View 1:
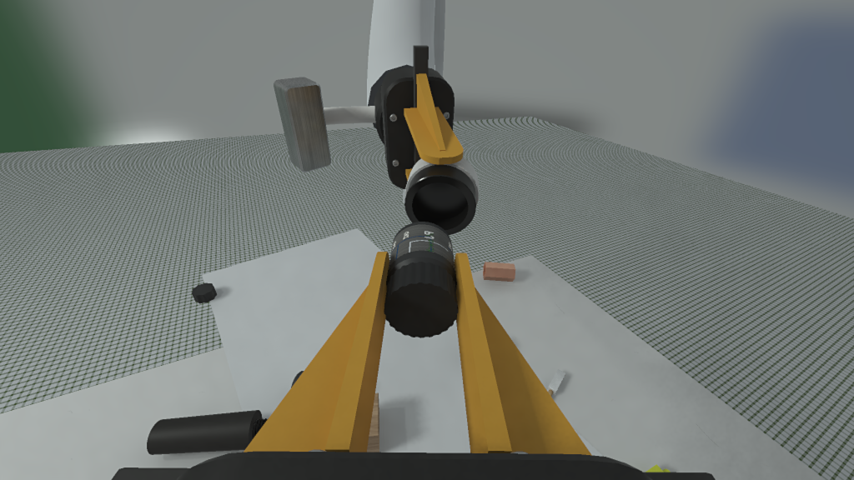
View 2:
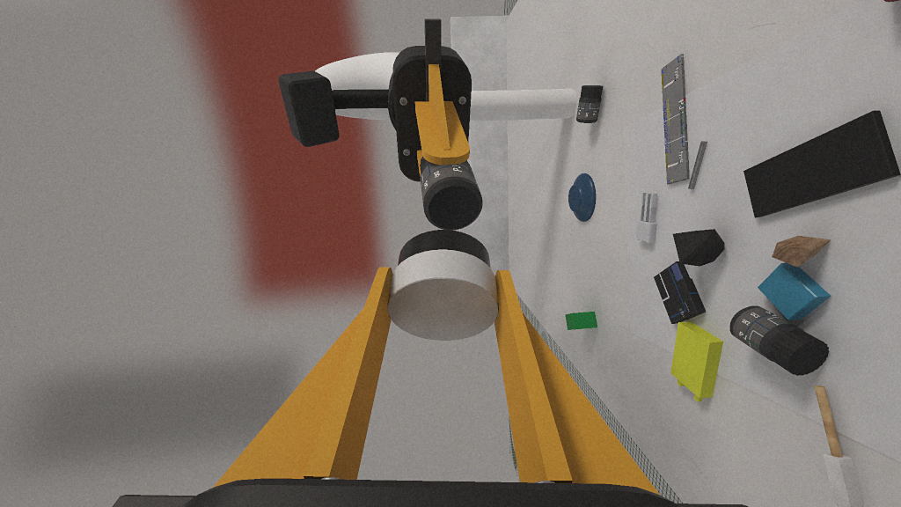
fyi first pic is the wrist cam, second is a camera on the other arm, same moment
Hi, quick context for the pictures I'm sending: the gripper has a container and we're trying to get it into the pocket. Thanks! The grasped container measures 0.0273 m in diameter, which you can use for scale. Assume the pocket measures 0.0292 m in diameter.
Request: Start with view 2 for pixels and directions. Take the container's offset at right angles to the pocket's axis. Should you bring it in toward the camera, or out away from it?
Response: Out away from it
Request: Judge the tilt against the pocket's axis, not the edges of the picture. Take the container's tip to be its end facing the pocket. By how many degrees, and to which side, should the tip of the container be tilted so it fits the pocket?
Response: 8° to the left
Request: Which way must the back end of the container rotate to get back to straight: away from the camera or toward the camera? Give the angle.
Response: Toward the camera, 6°
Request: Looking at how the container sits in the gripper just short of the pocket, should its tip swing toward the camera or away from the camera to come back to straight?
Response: Its tip should swing 6° away from the camera.
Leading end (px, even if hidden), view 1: (422, 245)
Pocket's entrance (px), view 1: (439, 207)
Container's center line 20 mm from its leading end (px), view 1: (421, 271)
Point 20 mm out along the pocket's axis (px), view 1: (436, 230)
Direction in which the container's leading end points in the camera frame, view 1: [0.00, -0.52, 0.86]
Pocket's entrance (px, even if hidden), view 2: (444, 262)
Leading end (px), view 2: (454, 208)
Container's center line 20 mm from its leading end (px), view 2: (448, 186)
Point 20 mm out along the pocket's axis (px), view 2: (445, 229)
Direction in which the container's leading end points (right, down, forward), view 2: [0.12, 0.65, -0.75]
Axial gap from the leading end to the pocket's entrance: 27.5 mm
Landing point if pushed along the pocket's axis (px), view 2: (453, 252)
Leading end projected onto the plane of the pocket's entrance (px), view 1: (428, 212)
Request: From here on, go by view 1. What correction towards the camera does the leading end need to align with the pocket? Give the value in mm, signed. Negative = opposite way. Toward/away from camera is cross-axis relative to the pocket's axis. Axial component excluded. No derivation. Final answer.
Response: 4.4
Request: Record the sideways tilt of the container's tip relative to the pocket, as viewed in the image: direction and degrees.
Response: Left, 6°
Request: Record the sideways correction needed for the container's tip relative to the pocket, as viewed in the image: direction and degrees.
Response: Right, 6°
